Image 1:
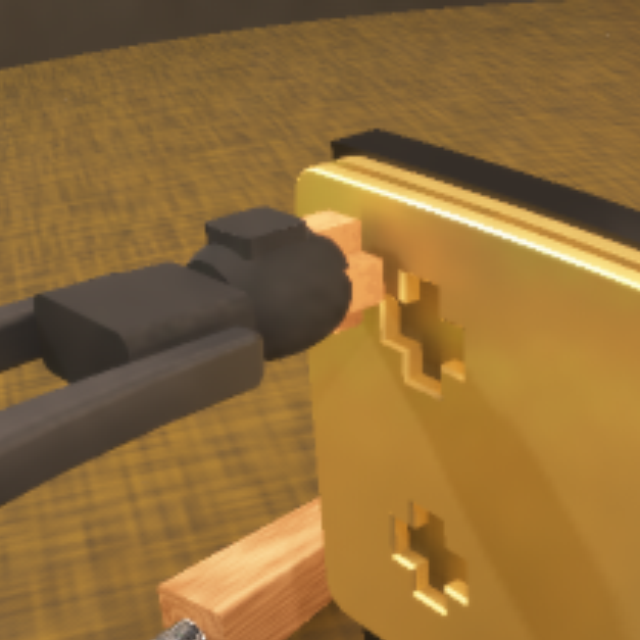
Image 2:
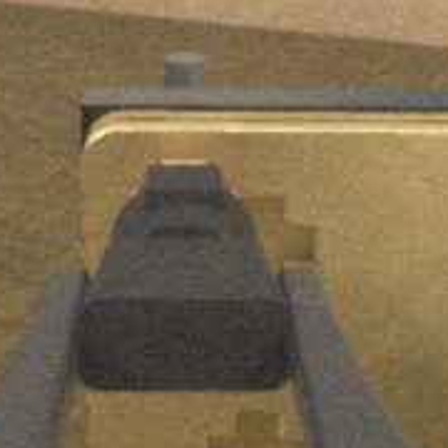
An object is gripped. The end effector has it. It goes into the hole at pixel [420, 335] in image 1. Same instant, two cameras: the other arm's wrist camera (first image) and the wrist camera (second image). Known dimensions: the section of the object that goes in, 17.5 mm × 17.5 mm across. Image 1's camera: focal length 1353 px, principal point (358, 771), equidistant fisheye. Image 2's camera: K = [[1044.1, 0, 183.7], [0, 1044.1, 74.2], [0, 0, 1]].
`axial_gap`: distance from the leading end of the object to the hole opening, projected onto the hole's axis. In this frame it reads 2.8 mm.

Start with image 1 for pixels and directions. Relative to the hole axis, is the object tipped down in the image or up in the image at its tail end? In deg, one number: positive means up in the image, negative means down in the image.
2
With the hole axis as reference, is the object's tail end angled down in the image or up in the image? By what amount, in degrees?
2 degrees up
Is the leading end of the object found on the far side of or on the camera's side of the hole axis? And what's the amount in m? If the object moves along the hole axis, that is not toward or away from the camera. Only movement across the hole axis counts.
0.0076 m to the far side
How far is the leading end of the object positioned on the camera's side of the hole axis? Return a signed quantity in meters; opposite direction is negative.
-0.0076
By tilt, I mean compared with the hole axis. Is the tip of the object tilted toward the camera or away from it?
away
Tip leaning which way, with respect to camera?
Away from the camera.
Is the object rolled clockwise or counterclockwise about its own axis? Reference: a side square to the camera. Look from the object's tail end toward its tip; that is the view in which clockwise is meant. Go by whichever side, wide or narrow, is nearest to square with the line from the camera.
clockwise
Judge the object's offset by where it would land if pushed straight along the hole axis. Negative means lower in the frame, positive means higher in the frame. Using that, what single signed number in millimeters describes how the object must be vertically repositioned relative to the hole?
-14.0 mm
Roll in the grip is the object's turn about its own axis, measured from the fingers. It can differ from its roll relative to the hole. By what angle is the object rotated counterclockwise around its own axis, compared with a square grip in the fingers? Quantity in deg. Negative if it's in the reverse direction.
0
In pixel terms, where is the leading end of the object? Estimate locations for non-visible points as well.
(348, 266)
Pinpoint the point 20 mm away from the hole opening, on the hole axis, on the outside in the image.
(316, 376)
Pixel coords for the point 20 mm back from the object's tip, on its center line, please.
(243, 298)
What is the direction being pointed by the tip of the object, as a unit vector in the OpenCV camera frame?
[0.77, -0.44, 0.47]
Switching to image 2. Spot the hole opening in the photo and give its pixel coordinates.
(262, 248)
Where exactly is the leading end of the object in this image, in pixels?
(184, 208)
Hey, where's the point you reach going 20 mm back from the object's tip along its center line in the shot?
(184, 256)
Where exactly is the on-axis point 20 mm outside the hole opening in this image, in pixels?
(268, 305)
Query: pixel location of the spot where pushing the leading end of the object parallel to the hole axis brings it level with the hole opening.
(184, 201)
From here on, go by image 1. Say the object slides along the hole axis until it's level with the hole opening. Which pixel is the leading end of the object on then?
(362, 261)
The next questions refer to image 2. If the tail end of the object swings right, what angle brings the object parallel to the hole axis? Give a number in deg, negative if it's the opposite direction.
-1
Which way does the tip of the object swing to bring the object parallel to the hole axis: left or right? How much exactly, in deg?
1 degree right
